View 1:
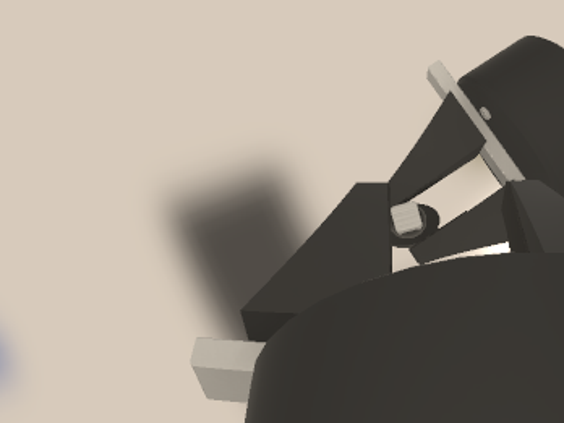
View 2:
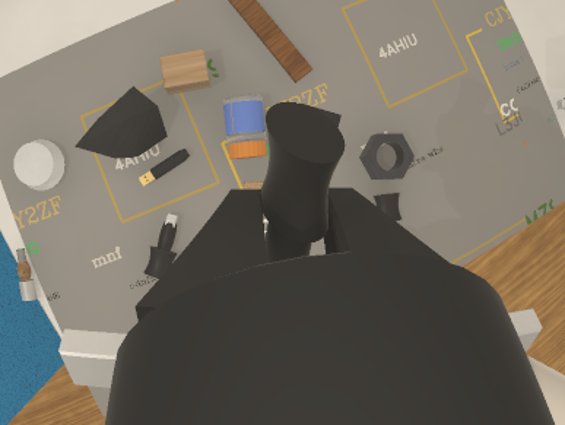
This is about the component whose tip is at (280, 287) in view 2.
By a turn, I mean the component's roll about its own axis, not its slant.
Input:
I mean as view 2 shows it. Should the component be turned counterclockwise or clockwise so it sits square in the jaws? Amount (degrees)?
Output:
18° clockwise
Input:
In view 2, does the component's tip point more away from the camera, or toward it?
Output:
Away
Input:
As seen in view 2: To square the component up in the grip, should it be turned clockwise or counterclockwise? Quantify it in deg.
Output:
18° clockwise
